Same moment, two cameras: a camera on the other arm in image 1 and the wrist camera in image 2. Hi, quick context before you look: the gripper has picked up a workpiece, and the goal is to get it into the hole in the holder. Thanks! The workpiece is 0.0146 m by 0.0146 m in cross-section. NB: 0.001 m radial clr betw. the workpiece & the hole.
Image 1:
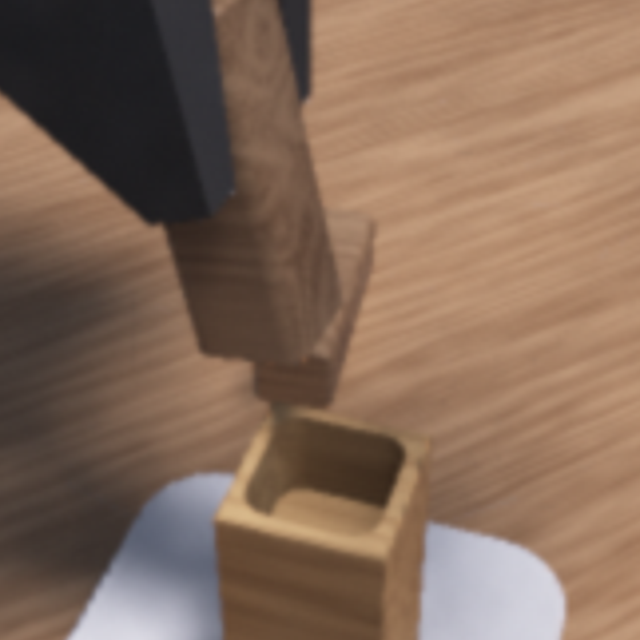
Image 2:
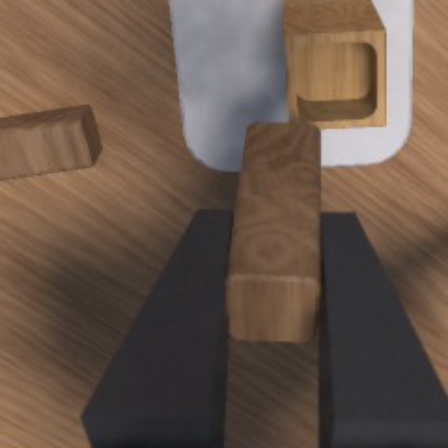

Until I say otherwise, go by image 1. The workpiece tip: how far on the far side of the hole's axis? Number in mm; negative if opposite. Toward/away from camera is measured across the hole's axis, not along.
14.5
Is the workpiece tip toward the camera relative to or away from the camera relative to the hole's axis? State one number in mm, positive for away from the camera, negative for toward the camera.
14.5
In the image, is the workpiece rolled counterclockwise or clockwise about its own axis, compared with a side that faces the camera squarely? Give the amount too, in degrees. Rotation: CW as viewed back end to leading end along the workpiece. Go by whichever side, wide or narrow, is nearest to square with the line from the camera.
33° clockwise
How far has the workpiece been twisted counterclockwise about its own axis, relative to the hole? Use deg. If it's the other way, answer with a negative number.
-4
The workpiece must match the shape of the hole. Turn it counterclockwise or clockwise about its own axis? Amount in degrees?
4° counterclockwise
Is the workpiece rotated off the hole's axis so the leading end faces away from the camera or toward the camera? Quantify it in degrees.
7° toward
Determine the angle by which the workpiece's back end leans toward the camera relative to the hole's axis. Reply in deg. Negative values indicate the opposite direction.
-7
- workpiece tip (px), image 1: (273, 328)
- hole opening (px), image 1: (326, 473)
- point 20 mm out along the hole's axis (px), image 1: (325, 346)
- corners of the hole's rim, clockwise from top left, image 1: (283, 411), (413, 441), (373, 542), (234, 507)
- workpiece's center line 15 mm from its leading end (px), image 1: (245, 222)
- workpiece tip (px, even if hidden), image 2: (283, 151)
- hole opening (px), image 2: (336, 82)
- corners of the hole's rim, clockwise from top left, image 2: (294, 44), (377, 40), (377, 118), (297, 122)
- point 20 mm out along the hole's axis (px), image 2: (344, 115)
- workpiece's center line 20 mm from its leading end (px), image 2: (278, 215)
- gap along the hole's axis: 10.3 mm
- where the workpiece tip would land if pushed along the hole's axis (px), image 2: (282, 133)
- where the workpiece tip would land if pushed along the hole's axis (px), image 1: (275, 390)
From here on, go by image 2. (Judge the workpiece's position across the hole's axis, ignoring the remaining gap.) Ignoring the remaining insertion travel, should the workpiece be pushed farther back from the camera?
No.
